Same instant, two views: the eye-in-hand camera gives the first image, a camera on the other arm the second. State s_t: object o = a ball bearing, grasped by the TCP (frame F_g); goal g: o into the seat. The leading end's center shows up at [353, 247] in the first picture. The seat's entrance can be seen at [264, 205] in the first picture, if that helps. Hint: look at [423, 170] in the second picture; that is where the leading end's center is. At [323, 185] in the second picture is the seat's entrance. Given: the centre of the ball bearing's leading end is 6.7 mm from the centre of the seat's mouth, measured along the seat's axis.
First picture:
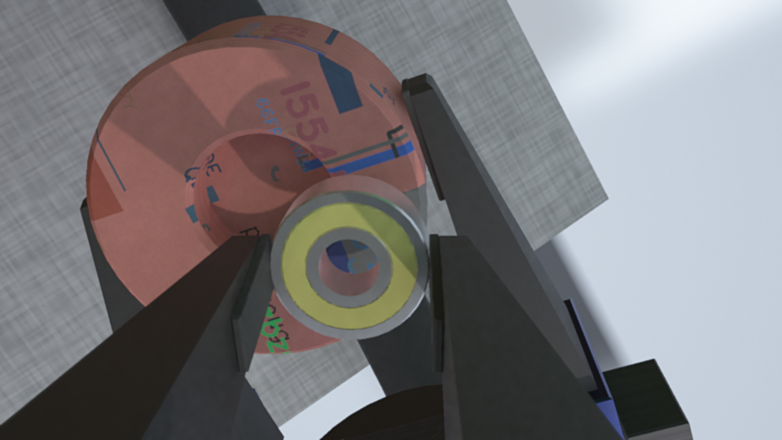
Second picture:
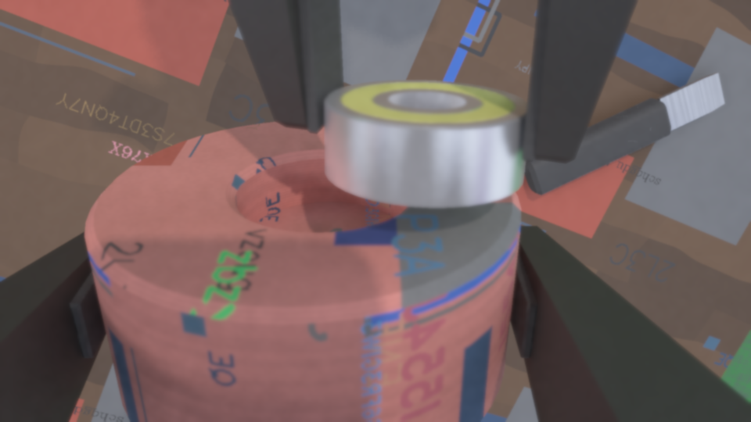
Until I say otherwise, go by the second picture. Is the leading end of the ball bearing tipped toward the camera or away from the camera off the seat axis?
toward
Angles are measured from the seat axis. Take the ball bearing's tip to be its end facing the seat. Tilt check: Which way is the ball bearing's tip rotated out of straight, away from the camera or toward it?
The tip is rotated 5° toward the camera.
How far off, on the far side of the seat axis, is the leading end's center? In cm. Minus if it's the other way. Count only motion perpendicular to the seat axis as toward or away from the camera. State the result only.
-0.96
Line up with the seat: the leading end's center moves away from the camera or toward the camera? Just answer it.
away
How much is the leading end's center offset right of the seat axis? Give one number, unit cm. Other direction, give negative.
1.34
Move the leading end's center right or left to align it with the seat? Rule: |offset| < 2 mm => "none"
left
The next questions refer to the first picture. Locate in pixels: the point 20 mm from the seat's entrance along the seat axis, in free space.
[238, 258]
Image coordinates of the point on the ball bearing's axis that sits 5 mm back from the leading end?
[351, 258]
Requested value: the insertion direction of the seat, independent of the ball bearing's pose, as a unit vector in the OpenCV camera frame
[0.03, -0.39, 0.92]
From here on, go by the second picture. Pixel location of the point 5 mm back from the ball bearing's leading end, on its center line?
[425, 132]
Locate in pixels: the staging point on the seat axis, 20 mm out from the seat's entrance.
[318, 46]
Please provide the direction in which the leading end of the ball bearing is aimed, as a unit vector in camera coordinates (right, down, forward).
[-0.02, 0.93, 0.37]
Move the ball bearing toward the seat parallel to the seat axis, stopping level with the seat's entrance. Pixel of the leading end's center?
[421, 217]
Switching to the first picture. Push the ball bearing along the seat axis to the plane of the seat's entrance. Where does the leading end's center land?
[356, 230]
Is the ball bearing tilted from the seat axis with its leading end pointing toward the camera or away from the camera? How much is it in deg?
away, 5°
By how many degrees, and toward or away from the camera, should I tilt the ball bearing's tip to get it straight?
5 degrees, toward the camera.
